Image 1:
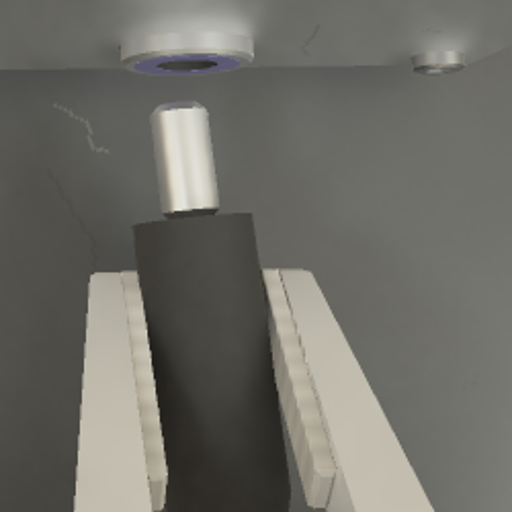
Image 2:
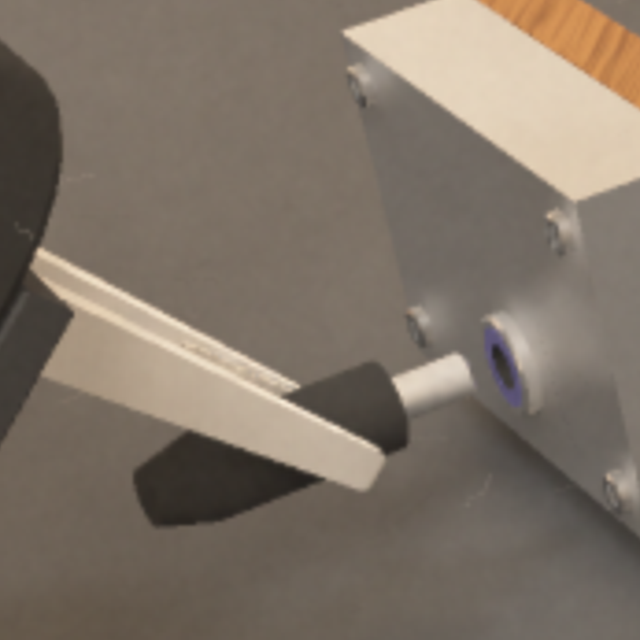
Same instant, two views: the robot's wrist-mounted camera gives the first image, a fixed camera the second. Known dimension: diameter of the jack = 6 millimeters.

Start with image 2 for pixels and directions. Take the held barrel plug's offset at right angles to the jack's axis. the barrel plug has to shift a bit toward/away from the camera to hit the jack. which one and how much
toward, 0.9 mm
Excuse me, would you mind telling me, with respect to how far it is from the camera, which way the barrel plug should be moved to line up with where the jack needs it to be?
Nearer the camera
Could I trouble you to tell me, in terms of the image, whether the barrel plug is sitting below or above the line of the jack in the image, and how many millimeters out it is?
Above, 0.9 mm
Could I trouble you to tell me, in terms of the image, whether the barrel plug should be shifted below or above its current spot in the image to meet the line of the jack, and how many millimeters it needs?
Below, 0.9 mm
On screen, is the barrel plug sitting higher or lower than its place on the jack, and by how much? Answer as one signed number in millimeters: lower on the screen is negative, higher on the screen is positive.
+0.9 mm
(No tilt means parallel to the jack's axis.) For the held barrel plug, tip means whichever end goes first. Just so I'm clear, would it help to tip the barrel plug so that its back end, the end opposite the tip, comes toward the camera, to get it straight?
No
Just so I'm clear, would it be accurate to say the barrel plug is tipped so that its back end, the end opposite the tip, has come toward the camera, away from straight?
Yes
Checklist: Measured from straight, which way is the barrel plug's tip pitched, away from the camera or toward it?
The tip is pitched 5° away from the camera.
